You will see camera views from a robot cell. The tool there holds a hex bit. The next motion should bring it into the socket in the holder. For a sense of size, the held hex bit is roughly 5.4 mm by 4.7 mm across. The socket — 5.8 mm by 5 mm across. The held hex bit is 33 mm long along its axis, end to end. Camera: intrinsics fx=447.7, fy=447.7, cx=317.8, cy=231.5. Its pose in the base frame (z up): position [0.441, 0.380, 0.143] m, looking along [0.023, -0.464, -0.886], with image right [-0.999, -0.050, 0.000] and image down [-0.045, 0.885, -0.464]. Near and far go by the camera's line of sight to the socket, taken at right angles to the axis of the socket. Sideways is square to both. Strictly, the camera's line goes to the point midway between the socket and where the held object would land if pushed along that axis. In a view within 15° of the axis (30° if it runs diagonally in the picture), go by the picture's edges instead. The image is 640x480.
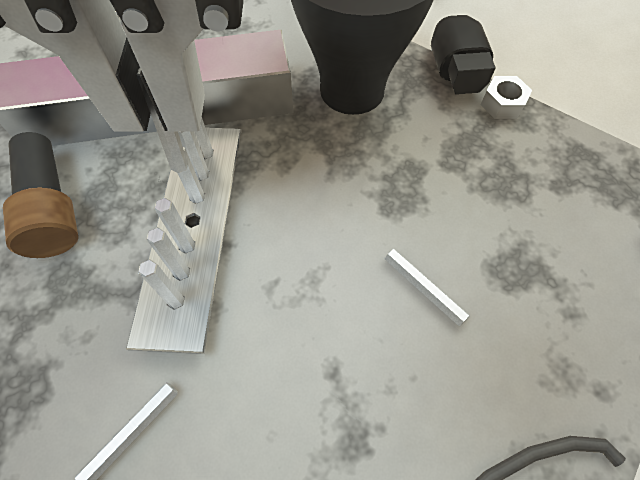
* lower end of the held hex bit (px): (179, 167)
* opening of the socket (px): (192, 220)
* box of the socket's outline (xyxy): [184, 213, 199, 227]
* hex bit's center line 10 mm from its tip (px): (171, 142)
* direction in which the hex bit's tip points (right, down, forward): [0.00, 0.61, 0.79]
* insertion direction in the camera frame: [0.00, 0.46, 0.89]
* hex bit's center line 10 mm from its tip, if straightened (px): (170, 146)
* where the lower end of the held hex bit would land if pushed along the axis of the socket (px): (199, 209)
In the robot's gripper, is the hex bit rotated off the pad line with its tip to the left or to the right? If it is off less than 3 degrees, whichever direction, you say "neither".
neither
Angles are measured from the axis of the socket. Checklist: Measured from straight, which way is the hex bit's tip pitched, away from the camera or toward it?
The tip is pitched 8.6° toward the camera.
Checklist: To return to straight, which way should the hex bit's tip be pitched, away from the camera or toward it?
The tip should be pitched 8.6° away from the camera.
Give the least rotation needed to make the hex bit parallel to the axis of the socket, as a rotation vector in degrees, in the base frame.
[-10, -1, 0]
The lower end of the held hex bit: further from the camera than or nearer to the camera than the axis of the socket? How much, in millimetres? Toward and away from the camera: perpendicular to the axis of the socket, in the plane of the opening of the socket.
2.9 mm further
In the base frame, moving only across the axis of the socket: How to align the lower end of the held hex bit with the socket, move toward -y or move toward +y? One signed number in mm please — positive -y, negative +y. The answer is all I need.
-4.5
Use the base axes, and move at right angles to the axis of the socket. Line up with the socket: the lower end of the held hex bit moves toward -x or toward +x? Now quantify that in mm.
1.7 mm +x
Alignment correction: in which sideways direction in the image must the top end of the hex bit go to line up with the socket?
Left
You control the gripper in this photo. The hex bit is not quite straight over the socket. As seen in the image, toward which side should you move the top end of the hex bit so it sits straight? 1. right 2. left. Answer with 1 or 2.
2
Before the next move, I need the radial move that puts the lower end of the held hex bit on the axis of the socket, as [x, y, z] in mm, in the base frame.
[1.7, 4.5, 0.0]
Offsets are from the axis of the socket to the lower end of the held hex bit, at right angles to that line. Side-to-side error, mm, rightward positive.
3.8 mm
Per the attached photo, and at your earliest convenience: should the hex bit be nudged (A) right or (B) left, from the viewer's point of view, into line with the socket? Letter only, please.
B
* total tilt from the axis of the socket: 9.8 degrees
